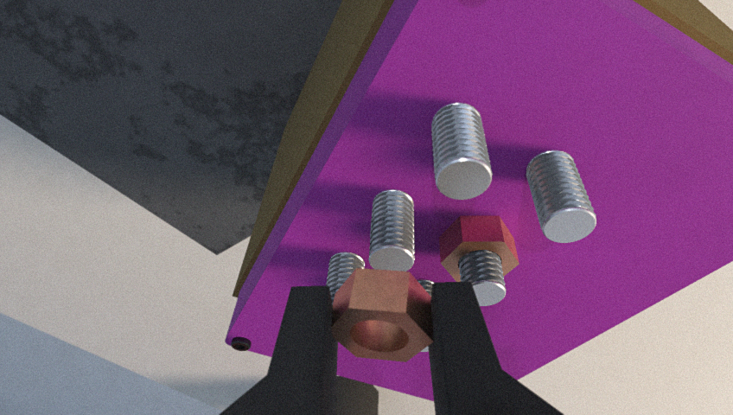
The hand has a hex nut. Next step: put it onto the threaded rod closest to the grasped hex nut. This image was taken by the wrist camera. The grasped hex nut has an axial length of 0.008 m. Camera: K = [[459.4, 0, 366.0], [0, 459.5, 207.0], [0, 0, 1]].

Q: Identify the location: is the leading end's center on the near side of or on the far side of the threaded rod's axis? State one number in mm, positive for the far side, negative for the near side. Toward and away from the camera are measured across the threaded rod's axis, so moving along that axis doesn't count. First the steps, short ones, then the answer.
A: Leading end at [384, 295], threaded rod at [391, 261]
Gap along the axis ≈ 12.0 mm
Pushed straight on, it lands at [386, 245]
Its miss has a component of 15.5 px to the near side
Scale that way ≈ 3.05 px/mm
Offset = 15.5 / 3.05 = 5.1 mm
Answer: -5.1
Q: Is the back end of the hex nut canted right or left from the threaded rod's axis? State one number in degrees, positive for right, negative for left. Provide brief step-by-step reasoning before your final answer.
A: Leading end at [384, 295]
10 mm back along its center line: [378, 344]
If it were straight, that would be at [382, 345]
The difference has a component of 4.6 px left
At about 5.9 px/mm, that's 4.6 / 5.9 = 0.8 mm
Its back end leans asin(0.8 / 10) = 5° that way, so its leading end points right
Answer: -5
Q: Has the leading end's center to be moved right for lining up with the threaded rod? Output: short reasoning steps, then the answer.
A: Leading end at [384, 295], threaded rod at [391, 261]
Gap along the axis ≈ 12.0 mm
Pushed straight on, it lands at [386, 245]
Its miss has a component of 5.4 px left
Scale that way ≈ 4.83 px/mm
Offset = 5.4 / 4.83 = 1.1 mm
Answer: Yes
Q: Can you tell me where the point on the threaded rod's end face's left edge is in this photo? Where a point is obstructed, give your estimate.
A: [368, 260]
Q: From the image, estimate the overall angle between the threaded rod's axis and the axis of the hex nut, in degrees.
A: 5 degrees
